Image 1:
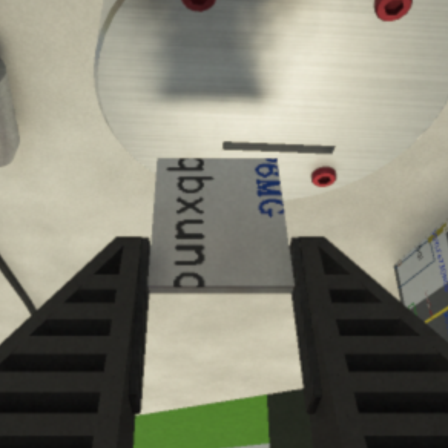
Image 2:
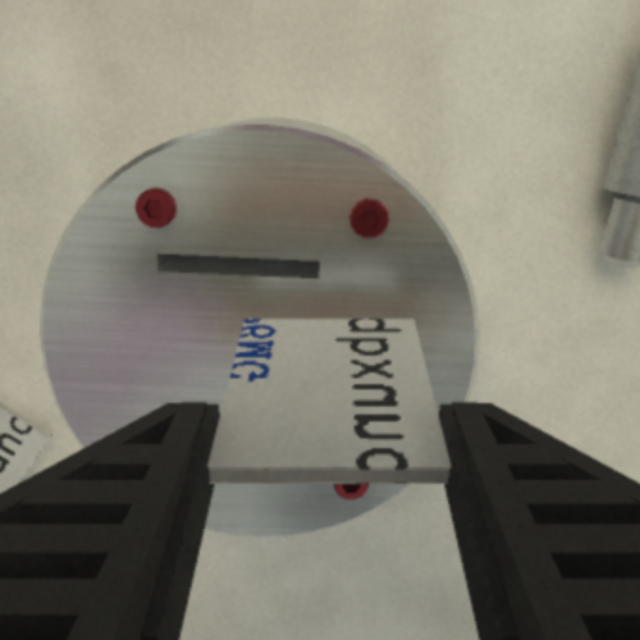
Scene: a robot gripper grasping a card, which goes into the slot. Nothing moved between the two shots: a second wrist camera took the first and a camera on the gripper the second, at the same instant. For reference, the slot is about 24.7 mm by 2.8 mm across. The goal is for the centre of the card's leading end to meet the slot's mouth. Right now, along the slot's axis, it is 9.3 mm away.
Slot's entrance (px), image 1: (278, 147)
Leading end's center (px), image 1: (217, 161)
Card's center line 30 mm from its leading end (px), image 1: (220, 281)
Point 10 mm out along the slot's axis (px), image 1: (281, 184)
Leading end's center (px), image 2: (329, 325)
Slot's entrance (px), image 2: (238, 266)
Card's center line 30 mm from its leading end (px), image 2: (329, 463)
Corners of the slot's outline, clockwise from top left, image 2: (157, 253), (319, 261), (319, 279), (157, 271)
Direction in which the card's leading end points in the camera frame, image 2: [0.00, -0.44, 0.90]
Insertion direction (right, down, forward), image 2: [-0.01, -0.29, 0.96]
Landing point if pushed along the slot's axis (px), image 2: (328, 305)
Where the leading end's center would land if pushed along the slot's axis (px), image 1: (216, 126)
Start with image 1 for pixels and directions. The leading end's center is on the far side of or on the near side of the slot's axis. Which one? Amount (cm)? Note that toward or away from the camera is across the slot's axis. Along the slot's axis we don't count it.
Near side, 0.78 cm
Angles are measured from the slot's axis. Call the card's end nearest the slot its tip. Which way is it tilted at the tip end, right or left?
left
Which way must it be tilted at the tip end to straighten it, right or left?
right
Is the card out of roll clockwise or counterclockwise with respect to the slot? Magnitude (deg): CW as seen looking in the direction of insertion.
Counterclockwise, 3°
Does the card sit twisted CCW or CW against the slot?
It sits twisted 3° CCW.
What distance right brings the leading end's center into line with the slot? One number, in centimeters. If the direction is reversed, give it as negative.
1.30
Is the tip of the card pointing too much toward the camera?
No
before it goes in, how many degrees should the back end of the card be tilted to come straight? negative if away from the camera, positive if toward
-9°
